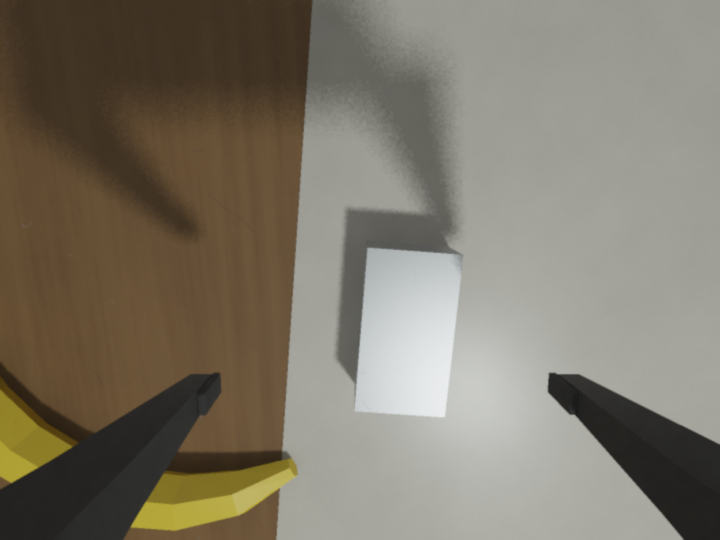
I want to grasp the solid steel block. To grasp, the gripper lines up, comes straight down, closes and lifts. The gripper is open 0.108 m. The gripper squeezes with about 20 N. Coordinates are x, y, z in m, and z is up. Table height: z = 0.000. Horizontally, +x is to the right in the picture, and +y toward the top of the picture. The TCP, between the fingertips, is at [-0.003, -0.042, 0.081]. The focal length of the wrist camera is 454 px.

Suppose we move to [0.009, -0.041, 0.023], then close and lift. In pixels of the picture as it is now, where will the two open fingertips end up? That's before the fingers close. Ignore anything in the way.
[284, 328] and [520, 328]

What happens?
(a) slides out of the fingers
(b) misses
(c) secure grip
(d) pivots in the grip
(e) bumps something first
c
